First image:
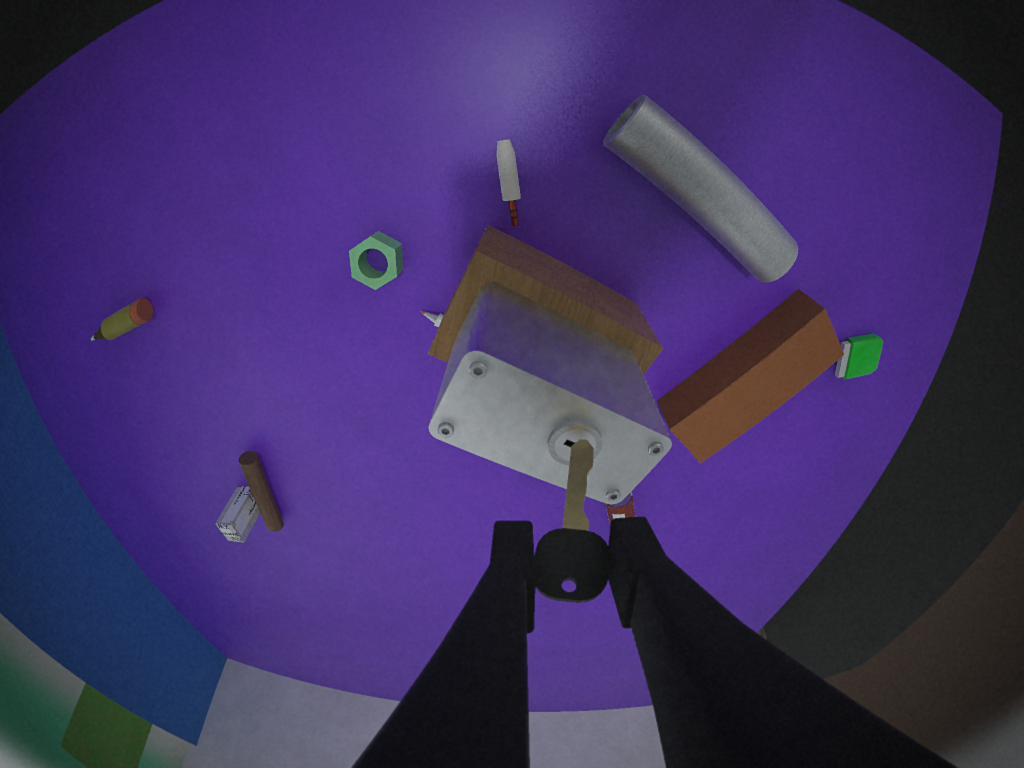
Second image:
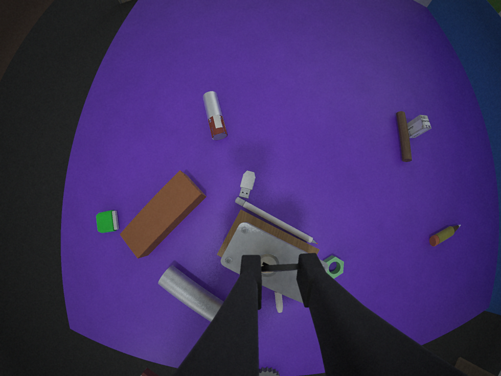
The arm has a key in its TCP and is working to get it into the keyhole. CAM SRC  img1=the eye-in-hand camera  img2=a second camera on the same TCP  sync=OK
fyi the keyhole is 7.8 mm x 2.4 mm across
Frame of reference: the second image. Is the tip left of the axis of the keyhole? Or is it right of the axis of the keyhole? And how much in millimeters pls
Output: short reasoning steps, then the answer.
Tip at (264, 271), keyhole at (267, 265)
Gap along the axis ≈ 2.2 mm
Pushed straight in, it lands at (264, 270)
Its miss has a component of 2.9 px left
Scale that way ≈ 1.39 px/mm
Offset = 2.9 / 1.39 = 2.1 mm
So: Left, 2.1 mm

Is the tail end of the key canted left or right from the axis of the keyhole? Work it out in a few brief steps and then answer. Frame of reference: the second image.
Tip at (264, 271)
50 mm back along its center line: (285, 267)
If it were straight, that would be at (271, 295)
The difference has a component of 14.6 px right
At about 2.06 px/mm, that's 14.6 / 2.06 = 7.1 mm
Its tail end leans asin(7.1 / 50) = 8° that way, so its tip points left
So: Right

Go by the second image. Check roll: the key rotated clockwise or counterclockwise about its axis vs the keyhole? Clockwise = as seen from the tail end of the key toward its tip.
Counterclockwise

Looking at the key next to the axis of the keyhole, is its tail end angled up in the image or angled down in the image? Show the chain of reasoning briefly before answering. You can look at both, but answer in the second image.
Tip at (264, 271)
50 mm back along its center line: (285, 267)
If it were straight, that would be at (271, 295)
The difference has a component of 26.2 px up in the image
At about 1.93 px/mm, that's 26.2 / 1.93 = 13.6 mm
Its tail end leans asin(13.6 / 50) = 16° that way, so its tip points down in the image
So: Up

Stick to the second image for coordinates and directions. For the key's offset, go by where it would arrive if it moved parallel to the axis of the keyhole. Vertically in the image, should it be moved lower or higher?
Higher
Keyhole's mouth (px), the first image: (575, 445)
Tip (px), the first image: (583, 441)
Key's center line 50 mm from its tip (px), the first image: (567, 599)
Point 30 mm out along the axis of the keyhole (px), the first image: (584, 517)
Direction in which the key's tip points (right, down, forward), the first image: [0.16, -0.74, 0.65]
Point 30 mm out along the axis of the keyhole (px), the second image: (271, 276)
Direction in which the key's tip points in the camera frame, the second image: [-0.14, 0.42, 0.90]
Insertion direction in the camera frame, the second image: [0.00, 0.16, 0.99]
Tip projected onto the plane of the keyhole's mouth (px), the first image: (582, 436)

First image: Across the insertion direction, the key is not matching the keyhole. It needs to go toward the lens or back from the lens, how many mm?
Back from the lens, 3.4 mm.

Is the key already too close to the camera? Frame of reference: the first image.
Yes
